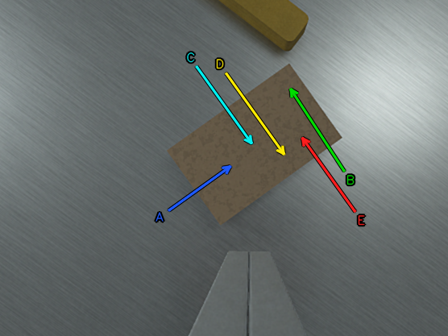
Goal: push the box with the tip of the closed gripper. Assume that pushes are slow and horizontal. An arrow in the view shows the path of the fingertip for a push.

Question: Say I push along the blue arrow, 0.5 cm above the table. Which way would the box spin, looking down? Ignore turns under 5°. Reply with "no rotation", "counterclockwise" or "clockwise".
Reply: no rotation
